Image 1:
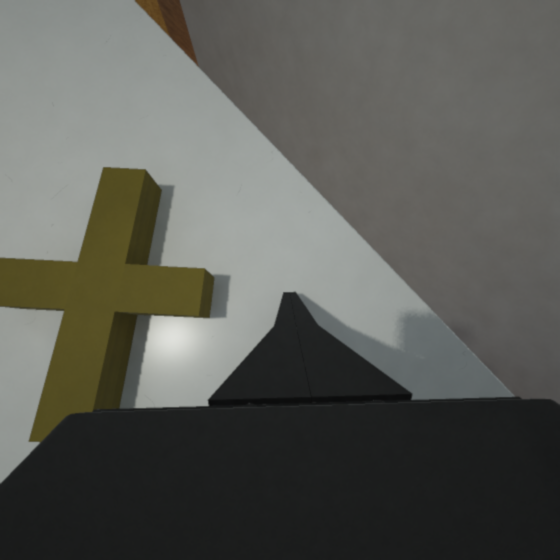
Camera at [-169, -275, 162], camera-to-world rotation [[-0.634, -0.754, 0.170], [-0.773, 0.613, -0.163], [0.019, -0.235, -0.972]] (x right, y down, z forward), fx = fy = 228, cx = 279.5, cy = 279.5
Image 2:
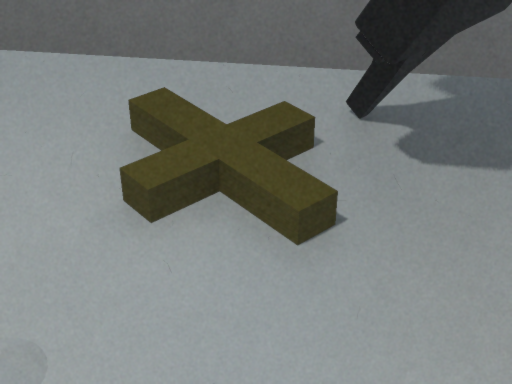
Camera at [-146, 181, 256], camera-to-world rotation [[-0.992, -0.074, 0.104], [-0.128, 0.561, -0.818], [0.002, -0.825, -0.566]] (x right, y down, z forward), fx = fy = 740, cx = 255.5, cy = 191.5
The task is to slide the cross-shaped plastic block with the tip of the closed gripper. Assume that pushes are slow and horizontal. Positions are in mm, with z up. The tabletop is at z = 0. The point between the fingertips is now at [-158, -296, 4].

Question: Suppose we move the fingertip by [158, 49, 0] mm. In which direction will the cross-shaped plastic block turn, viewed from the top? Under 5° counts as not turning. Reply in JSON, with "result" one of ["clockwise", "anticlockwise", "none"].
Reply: {"result": "anticlockwise"}

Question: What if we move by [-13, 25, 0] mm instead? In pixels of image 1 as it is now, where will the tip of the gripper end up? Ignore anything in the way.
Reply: [273, 340]

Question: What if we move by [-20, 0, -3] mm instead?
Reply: [307, 325]
